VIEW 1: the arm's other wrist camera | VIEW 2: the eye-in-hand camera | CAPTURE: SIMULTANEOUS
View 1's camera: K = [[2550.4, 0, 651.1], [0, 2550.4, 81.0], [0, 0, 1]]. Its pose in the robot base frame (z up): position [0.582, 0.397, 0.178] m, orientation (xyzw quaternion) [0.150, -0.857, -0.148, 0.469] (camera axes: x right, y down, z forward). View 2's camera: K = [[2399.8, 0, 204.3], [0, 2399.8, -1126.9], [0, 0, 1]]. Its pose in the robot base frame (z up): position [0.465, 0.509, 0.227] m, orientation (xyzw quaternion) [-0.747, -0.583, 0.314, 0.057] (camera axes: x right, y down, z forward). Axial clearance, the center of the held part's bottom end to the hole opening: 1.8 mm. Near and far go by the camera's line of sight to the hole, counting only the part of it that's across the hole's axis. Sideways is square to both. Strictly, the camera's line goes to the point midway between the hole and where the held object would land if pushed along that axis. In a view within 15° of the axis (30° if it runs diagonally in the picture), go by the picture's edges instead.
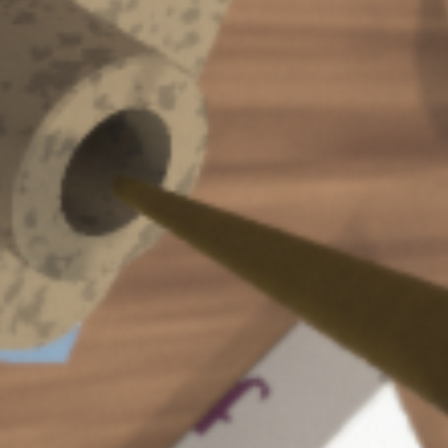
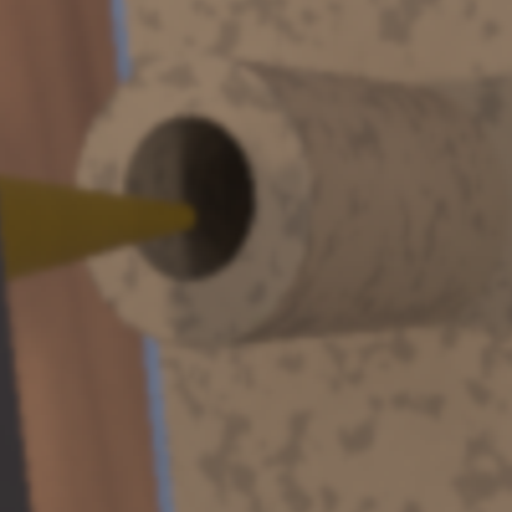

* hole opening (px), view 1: (116, 172)
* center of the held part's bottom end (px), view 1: (120, 185)
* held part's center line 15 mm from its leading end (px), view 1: (277, 263)
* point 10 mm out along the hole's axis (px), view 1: (215, 234)
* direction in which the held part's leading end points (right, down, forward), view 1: [-0.78, -0.31, 0.54]
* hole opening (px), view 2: (188, 196)
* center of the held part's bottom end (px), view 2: (183, 217)
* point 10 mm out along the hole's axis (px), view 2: (122, 194)
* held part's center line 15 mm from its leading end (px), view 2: (60, 224)
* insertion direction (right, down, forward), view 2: [0.40, 0.45, 0.80]
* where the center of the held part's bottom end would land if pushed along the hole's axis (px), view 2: (194, 217)
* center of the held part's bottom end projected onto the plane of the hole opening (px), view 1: (102, 174)

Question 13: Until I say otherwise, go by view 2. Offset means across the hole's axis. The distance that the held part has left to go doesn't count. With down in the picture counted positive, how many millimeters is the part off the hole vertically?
1 mm

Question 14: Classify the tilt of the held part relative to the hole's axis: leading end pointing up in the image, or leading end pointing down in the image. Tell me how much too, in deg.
1.9° up

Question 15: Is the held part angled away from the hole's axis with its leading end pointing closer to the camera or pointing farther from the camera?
closer
